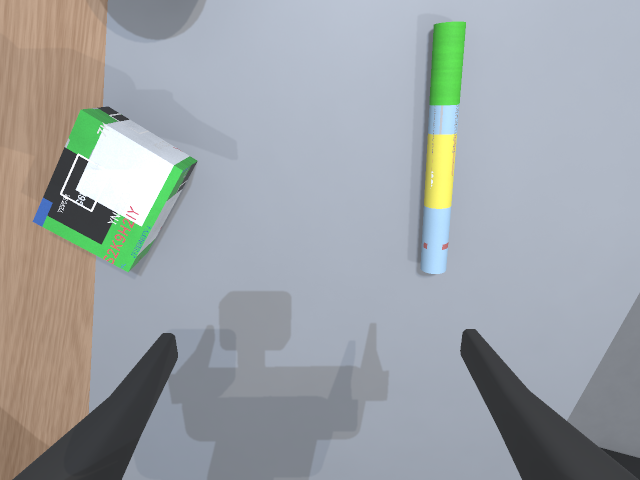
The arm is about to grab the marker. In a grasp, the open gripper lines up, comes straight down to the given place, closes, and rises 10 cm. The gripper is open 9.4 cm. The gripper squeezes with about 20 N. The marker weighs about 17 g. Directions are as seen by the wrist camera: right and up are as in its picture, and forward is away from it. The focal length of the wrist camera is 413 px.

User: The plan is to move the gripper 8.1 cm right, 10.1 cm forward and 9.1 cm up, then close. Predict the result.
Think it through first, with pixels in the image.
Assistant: Open fingertips: [378, 143] and [541, 141]
Their height above the table: 0.7 cm
Way in: clear.
The fingers overlap it by 0.9 cm from their tips.
Width at the pads: 1.6 cm
Once gripped, the pads press on it head-on.
Weight: about 17 g
Center of mass: [440, 158], 0.9 cm horizontally from the middle of where it's gripped
The pads can hold that.
Answer: It's held firmly, and lifts cleanly.
